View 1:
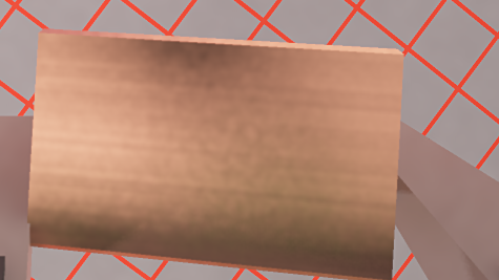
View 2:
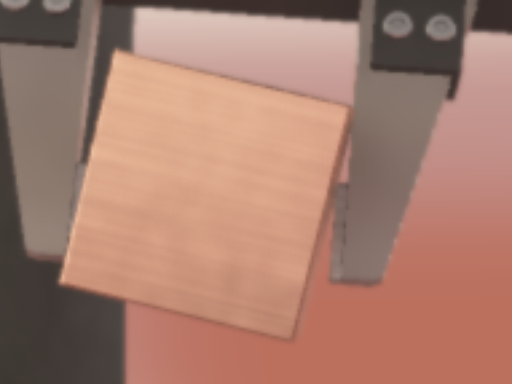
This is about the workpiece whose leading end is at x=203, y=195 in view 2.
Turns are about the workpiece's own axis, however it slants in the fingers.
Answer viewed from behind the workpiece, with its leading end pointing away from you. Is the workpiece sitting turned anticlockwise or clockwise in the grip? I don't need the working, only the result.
Anticlockwise
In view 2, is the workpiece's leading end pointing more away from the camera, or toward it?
Toward
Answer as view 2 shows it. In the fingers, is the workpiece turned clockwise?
Yes
